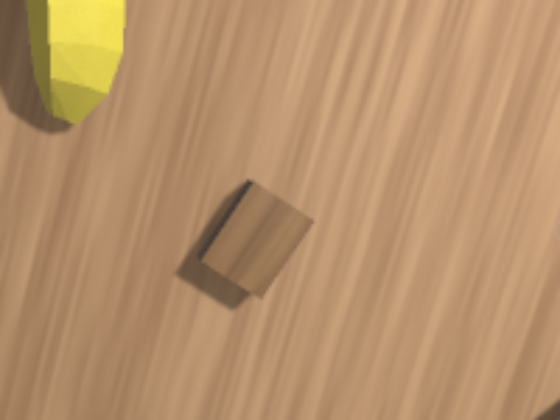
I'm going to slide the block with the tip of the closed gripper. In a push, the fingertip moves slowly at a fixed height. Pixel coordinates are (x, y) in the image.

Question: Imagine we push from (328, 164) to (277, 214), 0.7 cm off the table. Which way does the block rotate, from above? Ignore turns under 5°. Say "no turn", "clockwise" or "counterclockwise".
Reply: no turn
